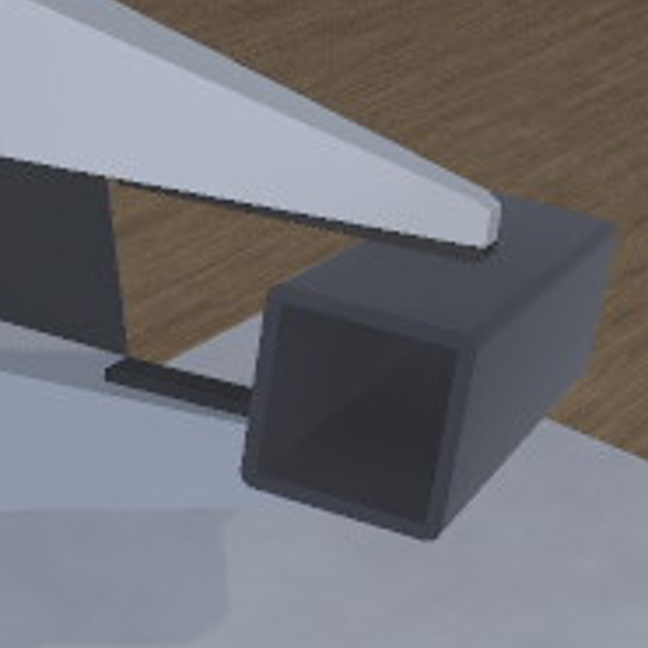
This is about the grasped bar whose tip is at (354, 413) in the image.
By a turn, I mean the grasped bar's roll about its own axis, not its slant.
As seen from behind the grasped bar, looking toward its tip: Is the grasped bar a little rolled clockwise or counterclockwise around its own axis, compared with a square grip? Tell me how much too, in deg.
counterclockwise, 2°
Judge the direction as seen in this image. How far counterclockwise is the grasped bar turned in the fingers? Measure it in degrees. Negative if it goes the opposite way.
-2
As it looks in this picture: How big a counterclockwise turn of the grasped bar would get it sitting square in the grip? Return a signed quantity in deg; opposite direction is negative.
+2
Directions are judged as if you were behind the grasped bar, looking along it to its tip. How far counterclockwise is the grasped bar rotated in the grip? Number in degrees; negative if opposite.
+2
